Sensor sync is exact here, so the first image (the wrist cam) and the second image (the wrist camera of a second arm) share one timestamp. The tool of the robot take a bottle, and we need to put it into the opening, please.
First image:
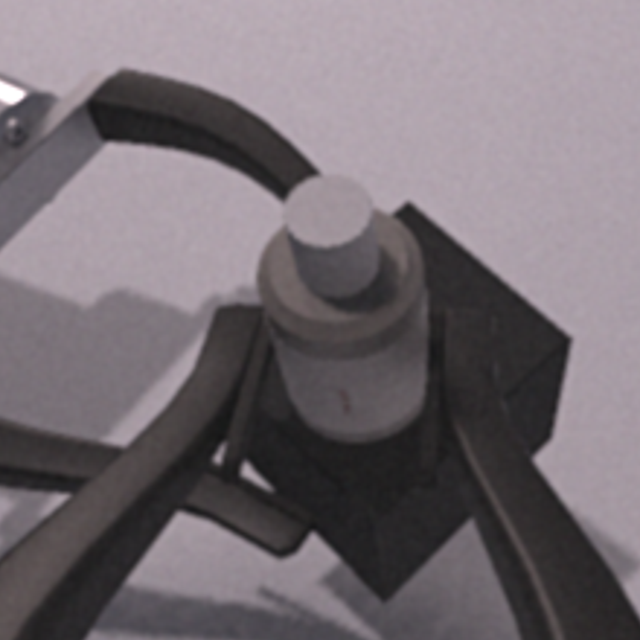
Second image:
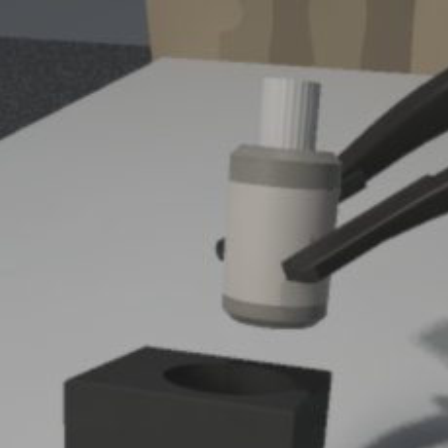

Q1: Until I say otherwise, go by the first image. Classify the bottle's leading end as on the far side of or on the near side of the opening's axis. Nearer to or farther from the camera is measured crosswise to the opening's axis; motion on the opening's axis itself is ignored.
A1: near side
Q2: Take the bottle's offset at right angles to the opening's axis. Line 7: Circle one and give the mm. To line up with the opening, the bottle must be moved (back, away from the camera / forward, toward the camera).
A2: Back, away from the camera, 9.7 mm
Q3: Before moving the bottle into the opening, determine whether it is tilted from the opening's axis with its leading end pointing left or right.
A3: right
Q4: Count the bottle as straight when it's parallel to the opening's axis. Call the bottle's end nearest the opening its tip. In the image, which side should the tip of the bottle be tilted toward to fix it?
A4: Left
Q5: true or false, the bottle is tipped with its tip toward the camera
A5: true
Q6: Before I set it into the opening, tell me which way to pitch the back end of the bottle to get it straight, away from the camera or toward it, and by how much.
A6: Toward the camera by 2°
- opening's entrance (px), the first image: (367,361)
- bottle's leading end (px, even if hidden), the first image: (361,381)
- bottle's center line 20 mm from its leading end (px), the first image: (348,316)
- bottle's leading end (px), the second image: (273,319)
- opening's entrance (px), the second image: (229,378)
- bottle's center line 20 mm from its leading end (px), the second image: (281,222)
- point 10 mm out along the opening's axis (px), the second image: (232,331)
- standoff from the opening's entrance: 12.4 mm
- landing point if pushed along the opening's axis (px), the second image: (269,376)
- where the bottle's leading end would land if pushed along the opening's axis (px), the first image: (365,414)
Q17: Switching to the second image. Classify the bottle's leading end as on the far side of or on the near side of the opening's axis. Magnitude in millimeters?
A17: 4.9 mm to the far side
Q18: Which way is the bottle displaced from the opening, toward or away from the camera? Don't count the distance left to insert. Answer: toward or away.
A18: away
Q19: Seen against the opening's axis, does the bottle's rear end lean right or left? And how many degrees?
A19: 0 degrees
